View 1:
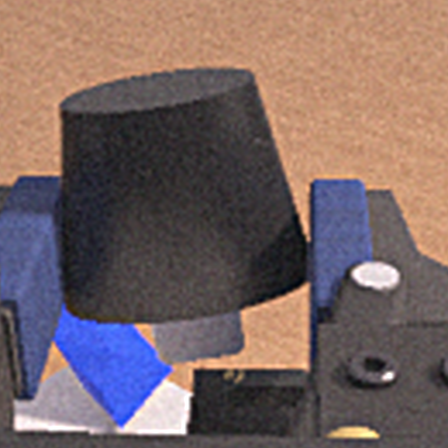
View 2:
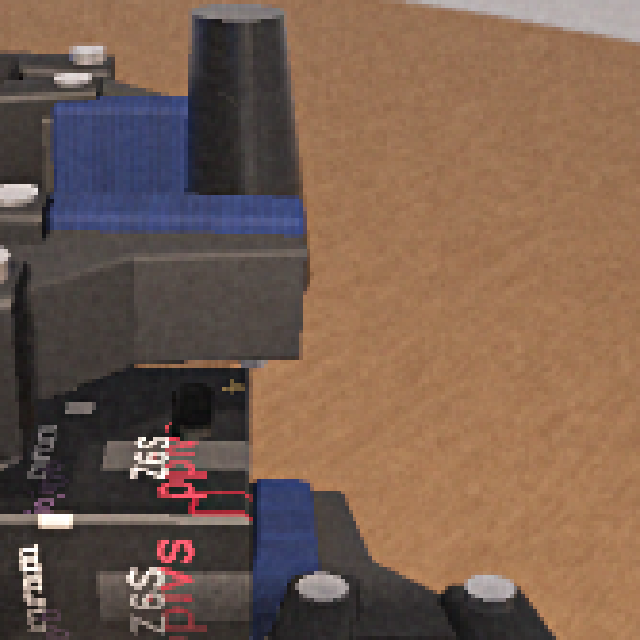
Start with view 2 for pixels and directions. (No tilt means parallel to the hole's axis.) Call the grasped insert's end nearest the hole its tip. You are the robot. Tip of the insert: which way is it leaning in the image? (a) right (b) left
a
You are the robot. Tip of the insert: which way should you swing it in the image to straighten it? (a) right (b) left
b
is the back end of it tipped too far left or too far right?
left
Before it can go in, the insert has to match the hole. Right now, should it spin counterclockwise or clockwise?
clockwise
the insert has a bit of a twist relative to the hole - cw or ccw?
ccw
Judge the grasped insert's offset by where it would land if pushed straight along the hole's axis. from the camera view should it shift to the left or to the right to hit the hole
to the left
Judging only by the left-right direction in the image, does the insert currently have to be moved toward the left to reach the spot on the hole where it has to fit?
Yes
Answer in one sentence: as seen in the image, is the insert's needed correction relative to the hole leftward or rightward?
Its needed correction is leftward.
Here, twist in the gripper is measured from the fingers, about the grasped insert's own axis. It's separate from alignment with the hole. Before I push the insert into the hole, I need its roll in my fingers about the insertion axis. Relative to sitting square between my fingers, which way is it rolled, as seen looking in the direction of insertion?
Counterclockwise
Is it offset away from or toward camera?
Away
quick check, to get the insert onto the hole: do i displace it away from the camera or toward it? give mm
toward the camera, 9.3 mm
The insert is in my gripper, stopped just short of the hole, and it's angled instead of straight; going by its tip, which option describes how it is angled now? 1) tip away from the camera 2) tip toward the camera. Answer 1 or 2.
2
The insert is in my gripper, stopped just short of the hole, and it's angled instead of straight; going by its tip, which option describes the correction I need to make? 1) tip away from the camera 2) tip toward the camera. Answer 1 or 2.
1
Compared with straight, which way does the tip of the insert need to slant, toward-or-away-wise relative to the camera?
Away from the camera
